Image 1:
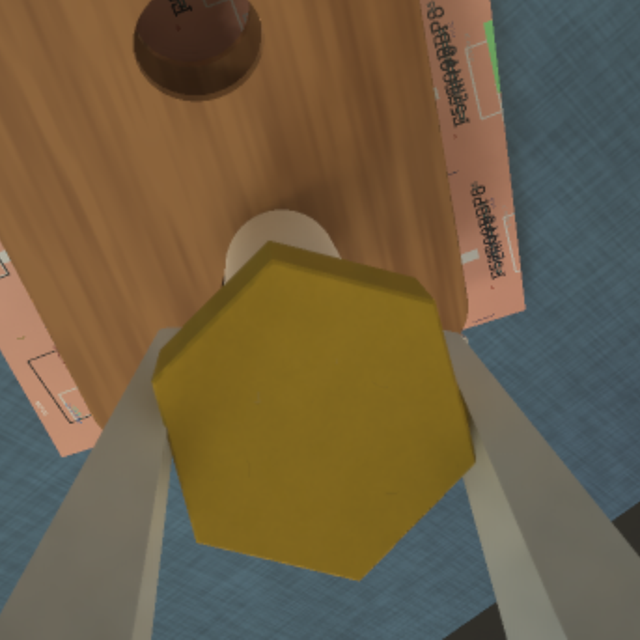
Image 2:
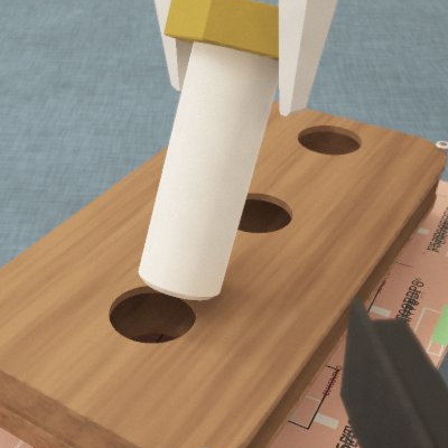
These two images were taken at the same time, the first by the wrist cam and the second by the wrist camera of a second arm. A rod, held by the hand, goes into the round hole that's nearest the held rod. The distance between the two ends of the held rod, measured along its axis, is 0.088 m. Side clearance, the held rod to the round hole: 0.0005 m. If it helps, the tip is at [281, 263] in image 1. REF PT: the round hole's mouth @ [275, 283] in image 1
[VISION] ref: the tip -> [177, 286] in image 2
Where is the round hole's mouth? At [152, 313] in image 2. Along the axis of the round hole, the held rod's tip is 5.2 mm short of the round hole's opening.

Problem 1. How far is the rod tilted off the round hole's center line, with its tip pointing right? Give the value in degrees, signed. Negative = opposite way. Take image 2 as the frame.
-13
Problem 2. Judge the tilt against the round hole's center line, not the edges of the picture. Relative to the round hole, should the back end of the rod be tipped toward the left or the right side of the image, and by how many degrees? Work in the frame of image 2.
Toward the left side, 13 degrees
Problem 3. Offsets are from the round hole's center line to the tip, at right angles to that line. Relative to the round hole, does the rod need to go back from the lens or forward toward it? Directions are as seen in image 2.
Forward toward the lens, 7 mm.
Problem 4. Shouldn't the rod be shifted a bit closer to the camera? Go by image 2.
Yes
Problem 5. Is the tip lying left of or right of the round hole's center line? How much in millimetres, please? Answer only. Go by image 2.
Right, 8 mm
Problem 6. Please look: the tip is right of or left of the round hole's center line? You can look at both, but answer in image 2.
Right
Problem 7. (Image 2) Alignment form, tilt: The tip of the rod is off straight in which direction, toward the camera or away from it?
The tip is off straight by 23° toward the camera.
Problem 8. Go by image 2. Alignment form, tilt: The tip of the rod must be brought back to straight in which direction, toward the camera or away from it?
The tip must be brought back 23° away from the camera.
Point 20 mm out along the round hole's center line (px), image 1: [290, 339]
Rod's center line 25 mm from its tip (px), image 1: [287, 291]
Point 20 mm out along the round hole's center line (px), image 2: [152, 264]
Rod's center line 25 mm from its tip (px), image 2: [196, 213]
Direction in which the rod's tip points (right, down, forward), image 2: [-0.22, 0.93, 0.28]
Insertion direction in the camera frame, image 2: [0.02, 0.78, 0.62]
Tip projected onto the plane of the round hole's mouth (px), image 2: [177, 299]
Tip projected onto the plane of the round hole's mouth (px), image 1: [277, 250]
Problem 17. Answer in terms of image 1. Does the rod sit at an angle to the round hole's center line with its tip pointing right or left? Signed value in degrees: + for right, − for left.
1
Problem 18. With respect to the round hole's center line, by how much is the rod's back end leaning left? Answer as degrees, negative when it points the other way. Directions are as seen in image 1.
1
